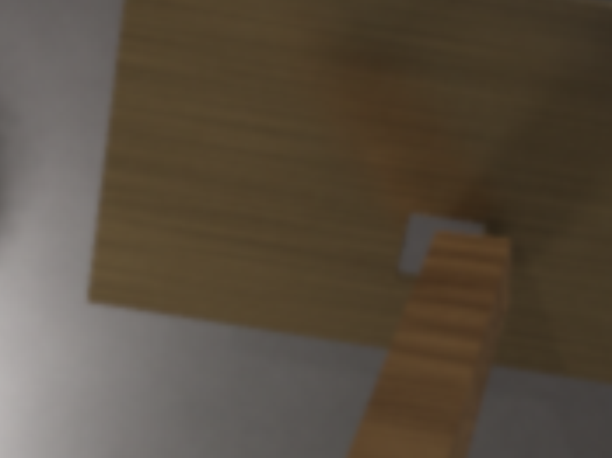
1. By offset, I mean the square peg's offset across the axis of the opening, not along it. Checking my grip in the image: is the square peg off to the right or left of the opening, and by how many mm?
Right, 4.5 mm

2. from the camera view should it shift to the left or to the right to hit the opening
to the left

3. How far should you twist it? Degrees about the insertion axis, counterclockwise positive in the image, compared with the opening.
-11

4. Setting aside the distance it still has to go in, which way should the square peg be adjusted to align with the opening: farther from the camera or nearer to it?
Nearer

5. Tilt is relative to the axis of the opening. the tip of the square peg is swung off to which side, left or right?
right

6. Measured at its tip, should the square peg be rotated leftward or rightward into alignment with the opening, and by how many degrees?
Leftward, 14°

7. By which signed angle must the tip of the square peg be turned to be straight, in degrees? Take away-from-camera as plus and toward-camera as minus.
-3°
